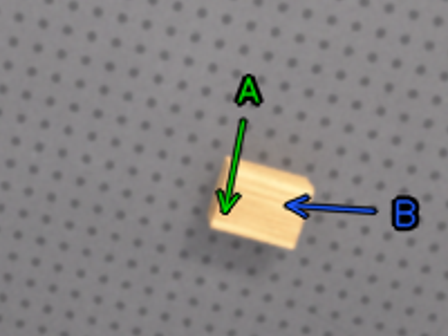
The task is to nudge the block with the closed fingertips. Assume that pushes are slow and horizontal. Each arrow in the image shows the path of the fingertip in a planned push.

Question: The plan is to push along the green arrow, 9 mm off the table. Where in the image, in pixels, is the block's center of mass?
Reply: (259, 202)

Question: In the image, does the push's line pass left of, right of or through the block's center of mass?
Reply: Left of it

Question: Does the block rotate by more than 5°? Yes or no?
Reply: Yes
